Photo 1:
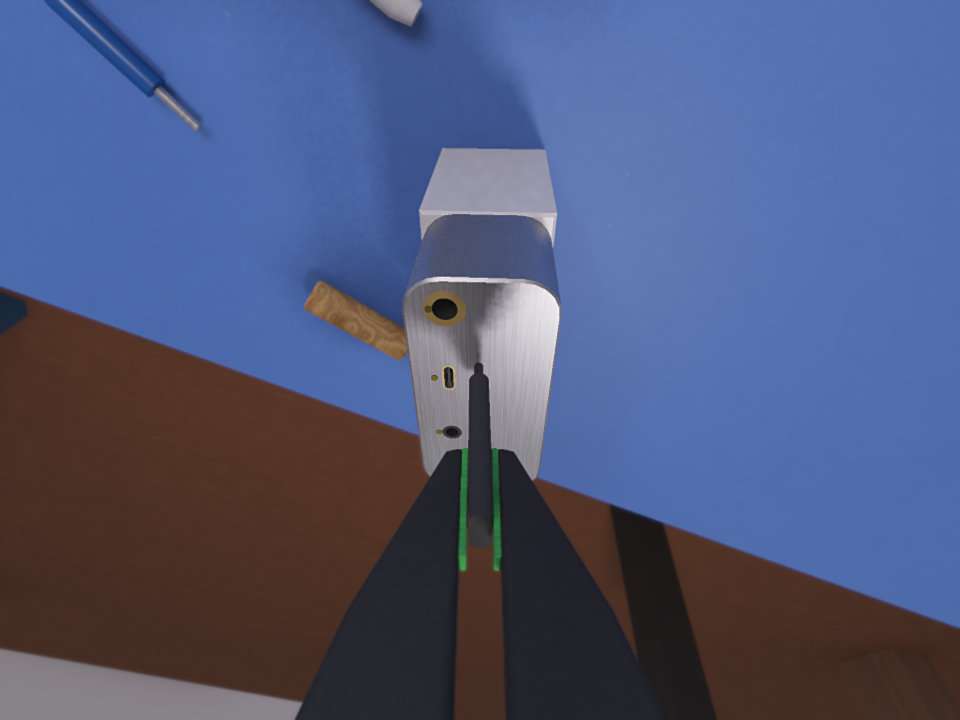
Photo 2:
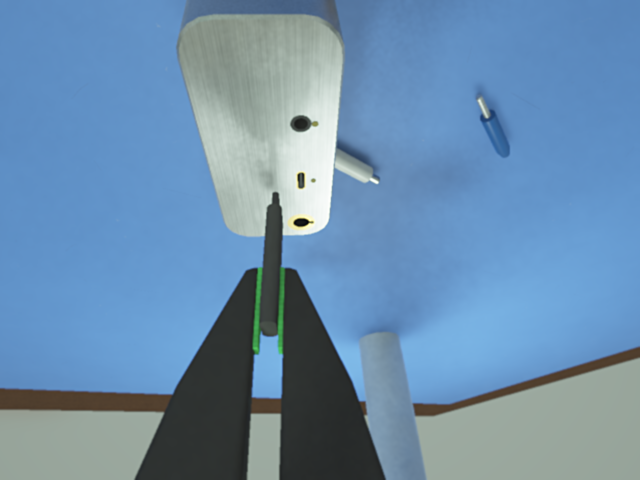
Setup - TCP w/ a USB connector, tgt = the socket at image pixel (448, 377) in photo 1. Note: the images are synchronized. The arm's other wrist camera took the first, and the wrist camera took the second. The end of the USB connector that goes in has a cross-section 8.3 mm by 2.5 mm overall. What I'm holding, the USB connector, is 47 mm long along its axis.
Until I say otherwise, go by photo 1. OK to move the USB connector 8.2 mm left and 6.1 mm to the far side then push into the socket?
Not yet. Swing the USB connector's back end 3° left, pivoting on its tip. Then make that move, and guide it straight in.
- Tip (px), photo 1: [478, 373]
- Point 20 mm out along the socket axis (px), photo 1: [440, 431]
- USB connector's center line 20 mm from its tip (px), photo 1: [479, 428]
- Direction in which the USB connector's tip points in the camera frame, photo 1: [-0.01, -0.64, 0.77]
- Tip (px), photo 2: [276, 198]
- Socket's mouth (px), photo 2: [301, 180]
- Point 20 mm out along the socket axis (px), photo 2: [304, 228]
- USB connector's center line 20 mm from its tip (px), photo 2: [273, 248]
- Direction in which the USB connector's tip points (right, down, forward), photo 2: [-0.02, -0.84, 0.54]
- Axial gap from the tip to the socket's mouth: 3.3 mm
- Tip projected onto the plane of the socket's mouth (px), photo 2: [276, 191]
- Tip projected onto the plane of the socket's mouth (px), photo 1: [479, 365]
